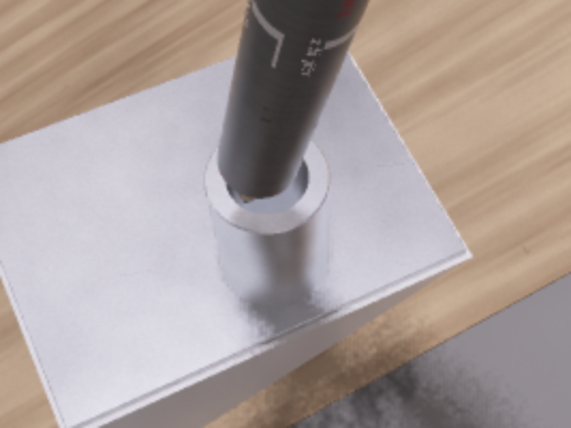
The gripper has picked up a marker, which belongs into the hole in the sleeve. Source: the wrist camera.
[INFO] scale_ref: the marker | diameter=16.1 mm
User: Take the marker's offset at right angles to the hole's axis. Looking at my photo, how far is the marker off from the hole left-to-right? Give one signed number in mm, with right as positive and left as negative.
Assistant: -5.3 mm
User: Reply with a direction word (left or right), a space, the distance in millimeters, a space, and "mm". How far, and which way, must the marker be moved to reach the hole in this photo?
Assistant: right 5.3 mm
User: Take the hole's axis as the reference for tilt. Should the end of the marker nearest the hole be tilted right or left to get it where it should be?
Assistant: right
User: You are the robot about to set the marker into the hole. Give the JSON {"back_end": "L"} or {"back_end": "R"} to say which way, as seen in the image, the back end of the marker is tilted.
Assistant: {"back_end": "R"}
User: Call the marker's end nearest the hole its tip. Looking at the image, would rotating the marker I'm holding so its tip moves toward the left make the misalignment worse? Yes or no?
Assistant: Yes
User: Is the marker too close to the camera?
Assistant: Yes.
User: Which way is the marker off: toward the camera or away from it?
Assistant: Toward the camera, 9.5 mm.
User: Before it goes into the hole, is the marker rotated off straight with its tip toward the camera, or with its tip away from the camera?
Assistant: It's rotated with its tip away from the camera.
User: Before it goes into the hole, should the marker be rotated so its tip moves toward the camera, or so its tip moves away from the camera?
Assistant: It should be rotated so its tip moves toward the camera.
